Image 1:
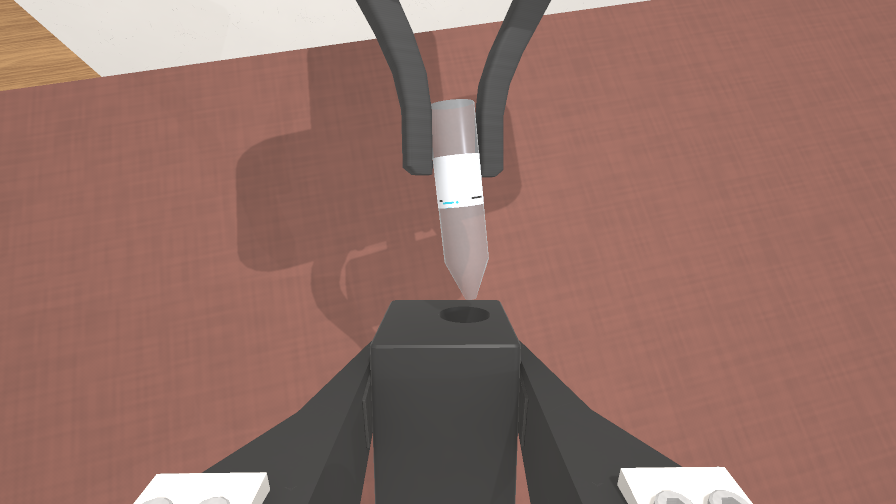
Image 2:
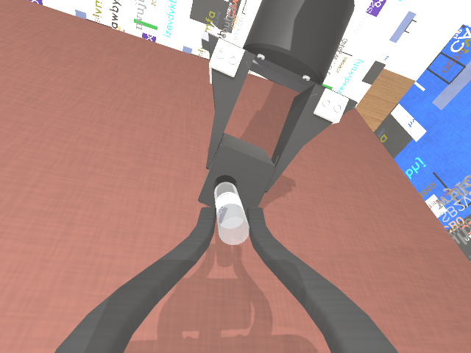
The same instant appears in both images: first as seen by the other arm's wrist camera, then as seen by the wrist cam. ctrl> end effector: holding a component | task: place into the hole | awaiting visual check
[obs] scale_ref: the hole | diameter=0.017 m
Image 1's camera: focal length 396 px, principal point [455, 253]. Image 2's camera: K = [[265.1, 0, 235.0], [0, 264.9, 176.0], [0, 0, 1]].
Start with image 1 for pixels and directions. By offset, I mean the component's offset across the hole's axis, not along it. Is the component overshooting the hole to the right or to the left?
right
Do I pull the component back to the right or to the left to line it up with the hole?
left
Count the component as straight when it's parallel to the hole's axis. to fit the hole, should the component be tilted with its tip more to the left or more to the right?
left
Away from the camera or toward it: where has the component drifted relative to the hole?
Toward it
